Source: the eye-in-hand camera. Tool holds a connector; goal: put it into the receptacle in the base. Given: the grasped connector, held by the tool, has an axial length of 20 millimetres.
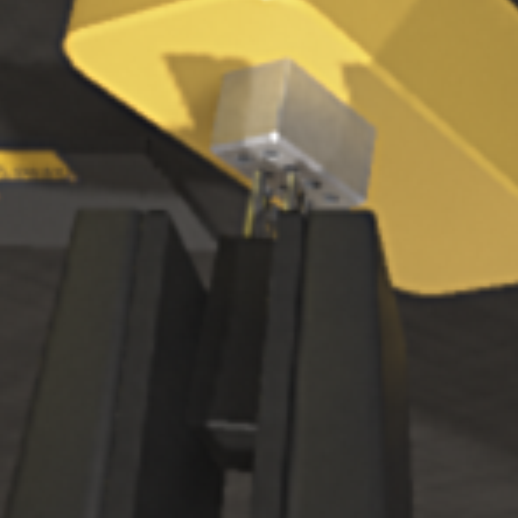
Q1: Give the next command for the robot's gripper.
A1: Roll the connector 28.4 deg counterclockwise, as seen from its back end. Then guide it straight in.
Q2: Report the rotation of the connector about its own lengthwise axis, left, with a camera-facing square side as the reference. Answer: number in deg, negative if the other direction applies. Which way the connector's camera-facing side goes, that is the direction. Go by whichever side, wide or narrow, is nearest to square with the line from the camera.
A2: +14.0
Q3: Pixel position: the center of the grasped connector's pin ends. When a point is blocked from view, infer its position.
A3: (286, 199)
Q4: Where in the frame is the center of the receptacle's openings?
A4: (289, 180)
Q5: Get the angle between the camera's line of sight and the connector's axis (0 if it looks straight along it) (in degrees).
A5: 64.3
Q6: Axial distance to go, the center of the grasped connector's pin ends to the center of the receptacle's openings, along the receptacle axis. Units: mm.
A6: 2 mm
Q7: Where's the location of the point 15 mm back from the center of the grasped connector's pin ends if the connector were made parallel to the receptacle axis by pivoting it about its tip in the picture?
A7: (255, 381)
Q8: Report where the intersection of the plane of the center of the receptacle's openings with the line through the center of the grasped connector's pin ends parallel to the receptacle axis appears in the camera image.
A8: (289, 180)
